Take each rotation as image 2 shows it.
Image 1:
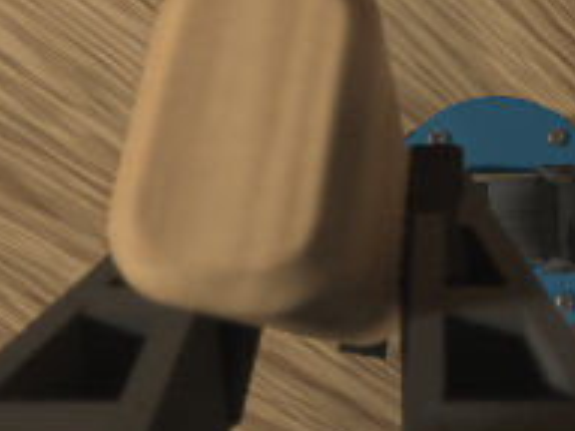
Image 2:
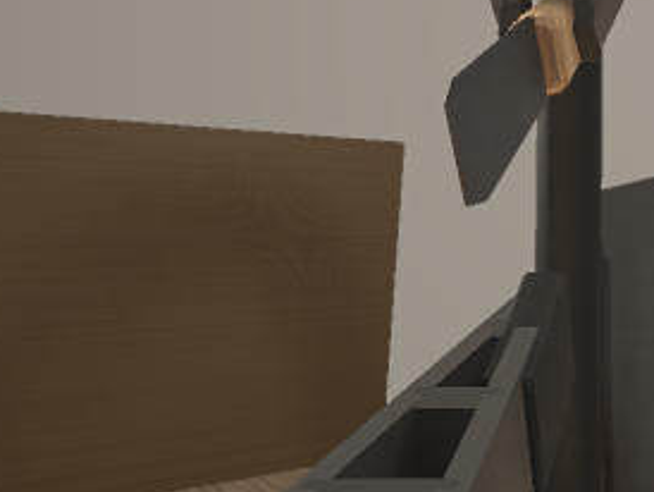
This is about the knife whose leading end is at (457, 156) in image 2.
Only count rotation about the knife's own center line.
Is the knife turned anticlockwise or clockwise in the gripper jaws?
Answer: anticlockwise
